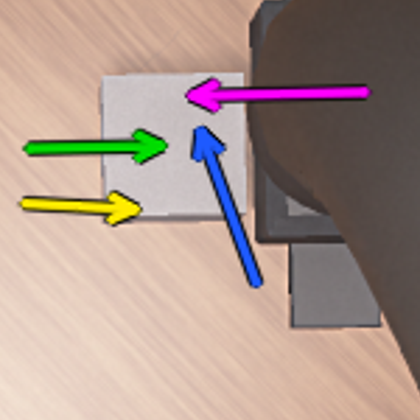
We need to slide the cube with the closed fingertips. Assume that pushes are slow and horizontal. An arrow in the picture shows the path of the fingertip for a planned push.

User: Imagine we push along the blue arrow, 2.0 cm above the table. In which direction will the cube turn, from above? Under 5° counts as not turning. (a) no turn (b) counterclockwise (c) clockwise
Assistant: b
